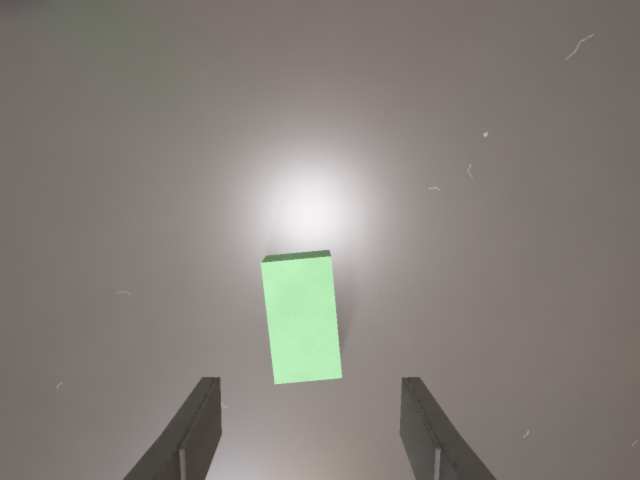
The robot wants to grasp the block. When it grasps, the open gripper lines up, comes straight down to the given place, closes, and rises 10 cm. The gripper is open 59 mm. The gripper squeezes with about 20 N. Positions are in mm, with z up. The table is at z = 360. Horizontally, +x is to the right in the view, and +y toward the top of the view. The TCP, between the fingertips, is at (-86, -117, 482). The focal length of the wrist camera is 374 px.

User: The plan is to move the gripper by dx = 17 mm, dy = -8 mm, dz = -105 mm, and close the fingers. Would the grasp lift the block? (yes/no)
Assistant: no

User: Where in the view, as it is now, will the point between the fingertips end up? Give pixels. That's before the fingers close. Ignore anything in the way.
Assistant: (339, 318)

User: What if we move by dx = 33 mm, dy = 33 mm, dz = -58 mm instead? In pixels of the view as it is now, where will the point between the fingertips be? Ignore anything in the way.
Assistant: (380, 269)

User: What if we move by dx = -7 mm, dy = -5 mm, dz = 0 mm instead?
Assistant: (290, 420)

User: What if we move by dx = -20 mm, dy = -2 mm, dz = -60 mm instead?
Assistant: (270, 339)

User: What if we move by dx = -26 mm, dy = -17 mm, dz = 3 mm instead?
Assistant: (231, 460)

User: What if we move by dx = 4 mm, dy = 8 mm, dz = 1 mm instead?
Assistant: (323, 384)

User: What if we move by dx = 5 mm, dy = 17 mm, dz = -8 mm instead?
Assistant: (325, 347)

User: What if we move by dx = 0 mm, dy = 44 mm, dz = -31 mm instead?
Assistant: (311, 257)
